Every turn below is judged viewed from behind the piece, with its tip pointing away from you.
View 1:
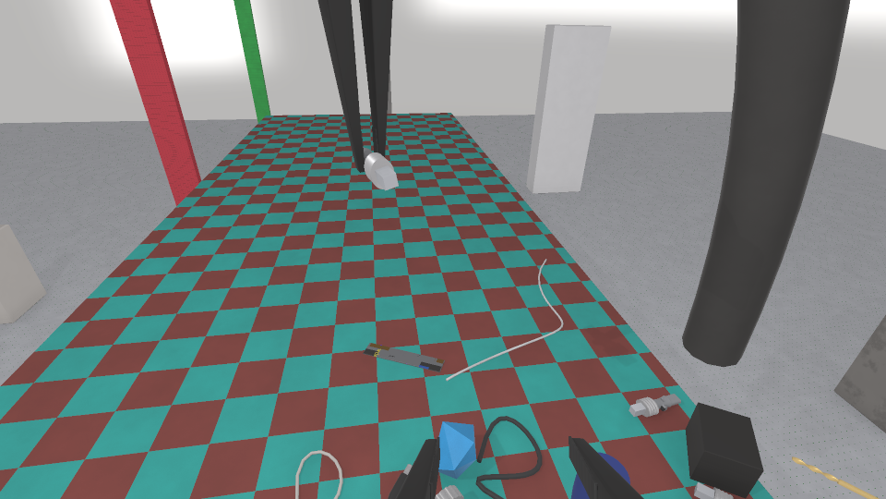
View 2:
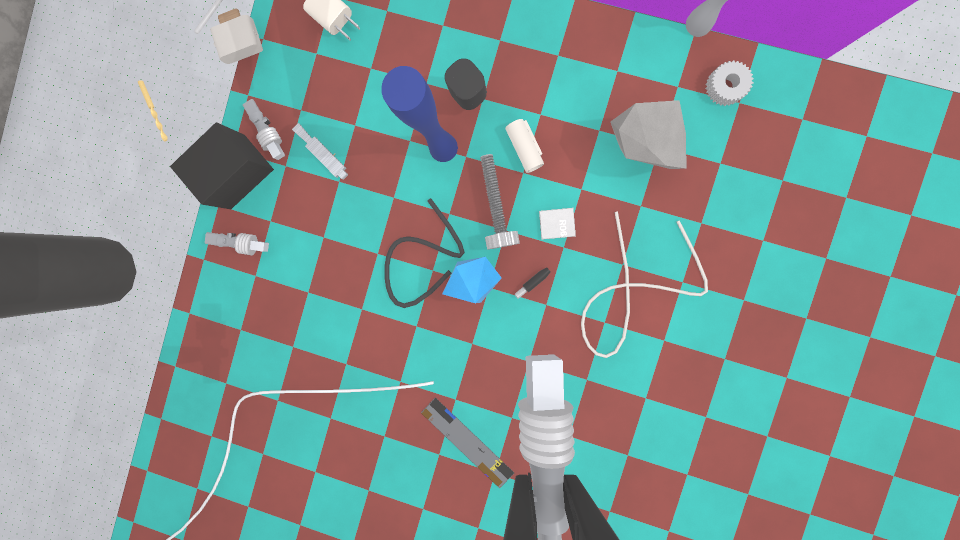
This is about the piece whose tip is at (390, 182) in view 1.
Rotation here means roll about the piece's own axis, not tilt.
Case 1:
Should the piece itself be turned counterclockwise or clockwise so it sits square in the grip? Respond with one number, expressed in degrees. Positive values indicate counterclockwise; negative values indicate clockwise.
+9.3
